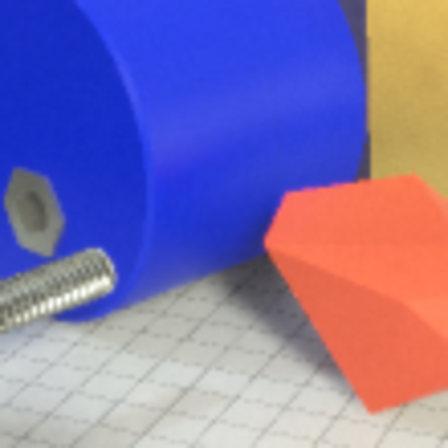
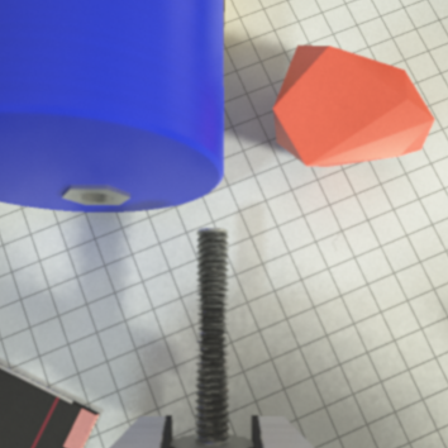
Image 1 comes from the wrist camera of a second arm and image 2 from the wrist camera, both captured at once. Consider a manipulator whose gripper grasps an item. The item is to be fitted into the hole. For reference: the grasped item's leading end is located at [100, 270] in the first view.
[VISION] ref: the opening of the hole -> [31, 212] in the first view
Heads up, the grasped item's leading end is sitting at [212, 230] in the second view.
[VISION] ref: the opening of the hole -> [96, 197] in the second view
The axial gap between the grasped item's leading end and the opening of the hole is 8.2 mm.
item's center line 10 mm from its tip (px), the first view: [51, 288]
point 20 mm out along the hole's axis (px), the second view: [91, 279]
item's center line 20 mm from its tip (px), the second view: [212, 314]
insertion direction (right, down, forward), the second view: [0.00, -0.98, 0.21]
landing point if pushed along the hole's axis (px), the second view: [212, 198]
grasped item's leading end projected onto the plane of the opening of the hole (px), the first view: [139, 256]

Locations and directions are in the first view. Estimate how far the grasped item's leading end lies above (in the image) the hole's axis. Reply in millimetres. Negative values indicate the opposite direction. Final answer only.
-12.8
